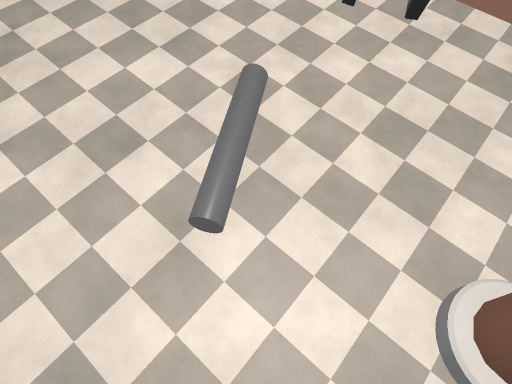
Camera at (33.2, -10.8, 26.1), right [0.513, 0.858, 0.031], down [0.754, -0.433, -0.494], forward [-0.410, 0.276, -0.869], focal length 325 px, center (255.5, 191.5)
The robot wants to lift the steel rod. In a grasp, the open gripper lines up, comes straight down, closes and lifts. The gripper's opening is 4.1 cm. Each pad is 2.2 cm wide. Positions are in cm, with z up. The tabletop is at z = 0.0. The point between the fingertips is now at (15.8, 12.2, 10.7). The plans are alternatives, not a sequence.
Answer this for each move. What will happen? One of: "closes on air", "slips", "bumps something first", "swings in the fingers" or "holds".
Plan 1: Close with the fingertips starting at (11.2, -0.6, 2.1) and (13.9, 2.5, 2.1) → slips
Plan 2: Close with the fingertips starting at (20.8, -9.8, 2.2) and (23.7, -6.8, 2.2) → slips
